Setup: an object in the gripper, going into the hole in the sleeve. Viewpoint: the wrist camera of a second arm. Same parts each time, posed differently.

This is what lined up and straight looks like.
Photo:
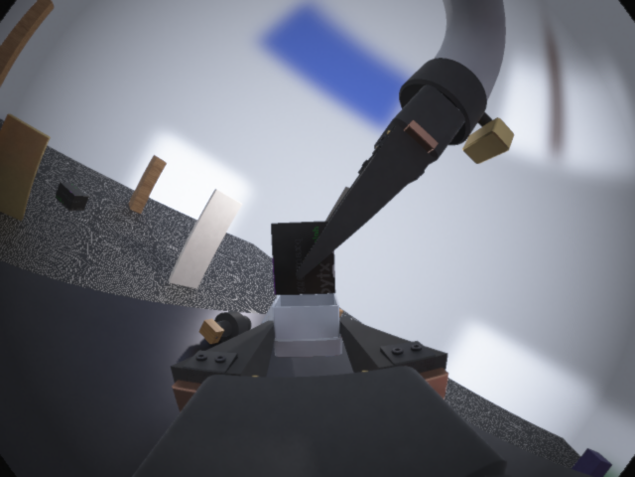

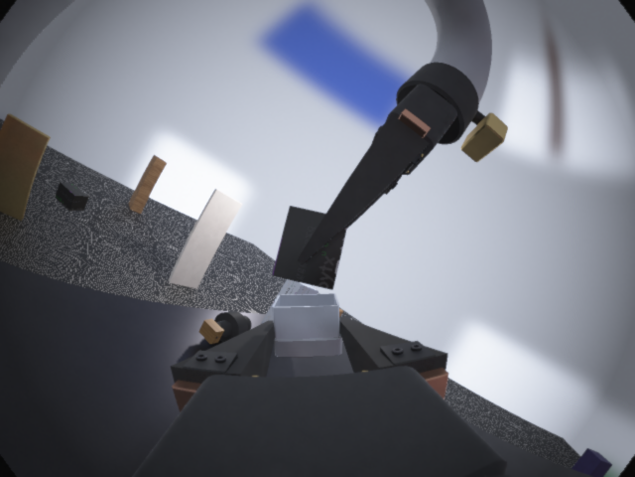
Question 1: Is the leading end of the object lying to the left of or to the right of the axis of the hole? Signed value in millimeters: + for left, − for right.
1.2
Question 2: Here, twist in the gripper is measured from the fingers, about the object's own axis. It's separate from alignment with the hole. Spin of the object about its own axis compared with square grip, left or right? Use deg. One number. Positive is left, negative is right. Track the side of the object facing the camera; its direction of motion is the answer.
-1

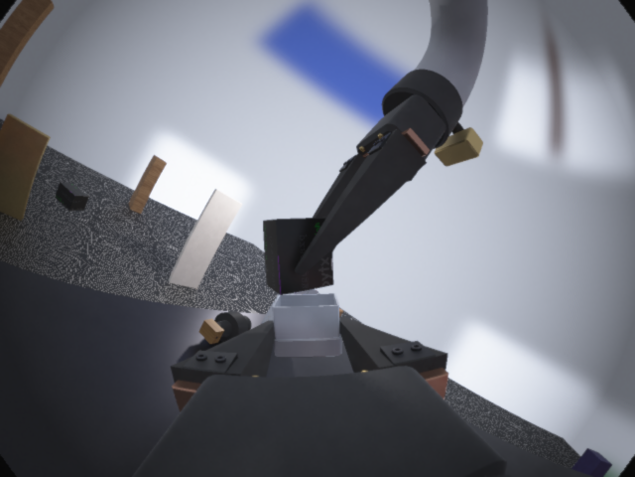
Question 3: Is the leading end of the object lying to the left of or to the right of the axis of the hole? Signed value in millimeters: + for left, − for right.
4.3
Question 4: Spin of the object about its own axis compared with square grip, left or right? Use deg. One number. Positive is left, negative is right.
-16

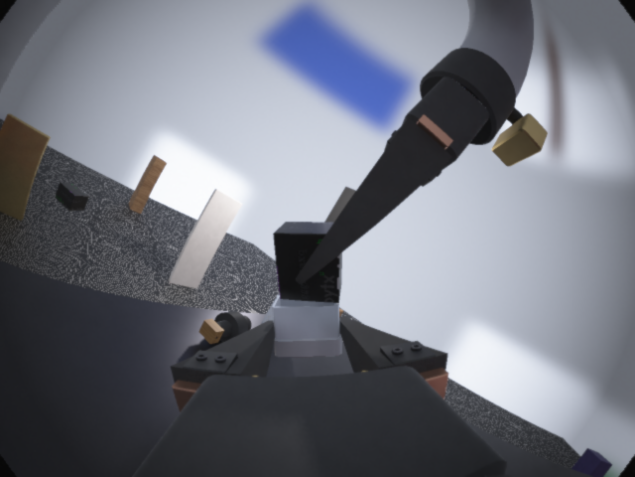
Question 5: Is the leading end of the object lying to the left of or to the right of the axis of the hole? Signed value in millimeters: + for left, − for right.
-4.8
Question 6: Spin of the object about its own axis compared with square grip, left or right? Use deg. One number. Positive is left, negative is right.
0

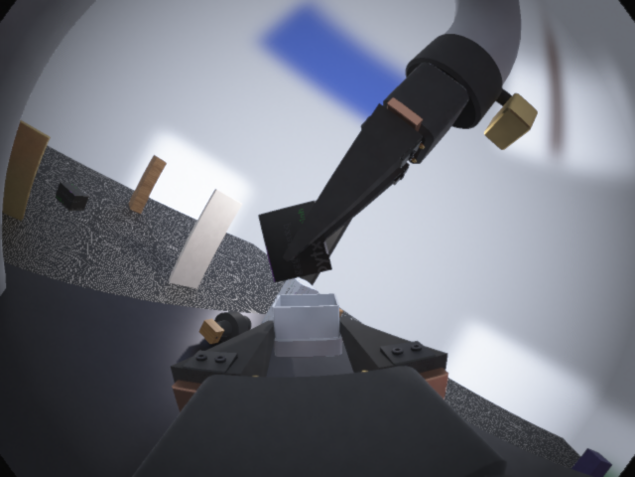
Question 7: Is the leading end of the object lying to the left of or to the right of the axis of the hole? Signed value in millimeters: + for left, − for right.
0.2
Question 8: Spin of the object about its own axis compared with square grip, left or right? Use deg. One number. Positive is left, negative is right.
-13

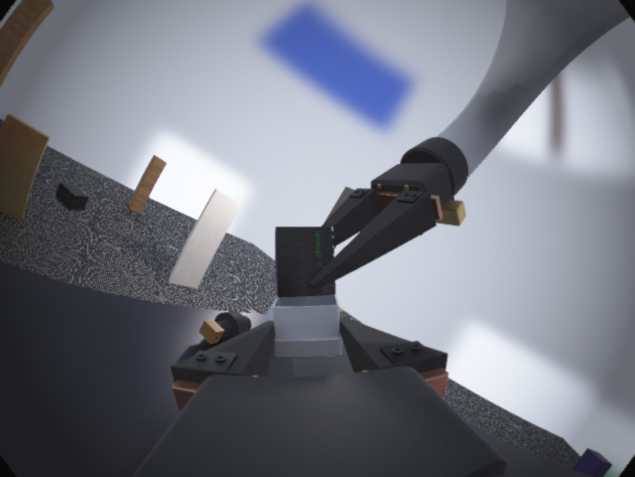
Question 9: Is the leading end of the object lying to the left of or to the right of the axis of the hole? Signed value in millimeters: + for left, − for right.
1.2
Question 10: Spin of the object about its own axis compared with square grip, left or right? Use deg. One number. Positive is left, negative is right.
21

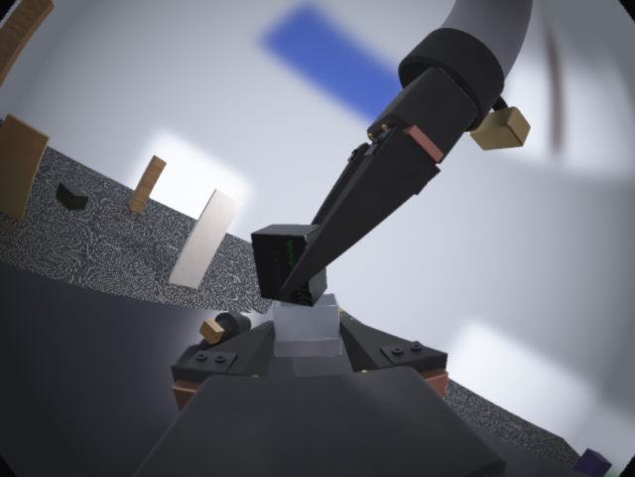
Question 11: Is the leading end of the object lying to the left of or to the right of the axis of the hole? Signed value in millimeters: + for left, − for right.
8.3
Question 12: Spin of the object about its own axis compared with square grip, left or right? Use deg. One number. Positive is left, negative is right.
24

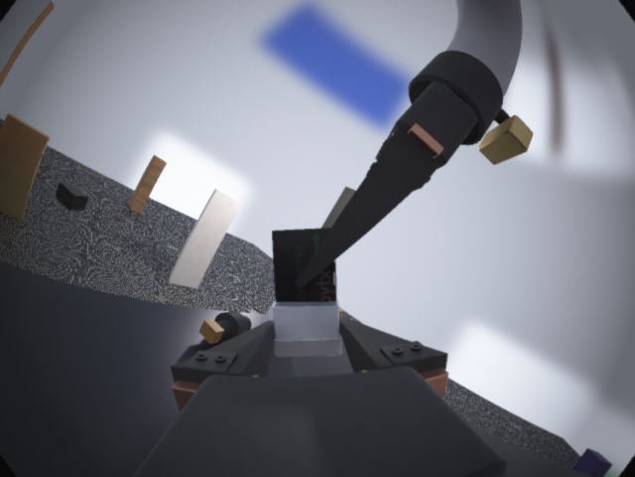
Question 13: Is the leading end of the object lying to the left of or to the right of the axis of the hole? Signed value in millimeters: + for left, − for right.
-1.4
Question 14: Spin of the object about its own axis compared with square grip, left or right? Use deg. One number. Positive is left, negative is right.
0
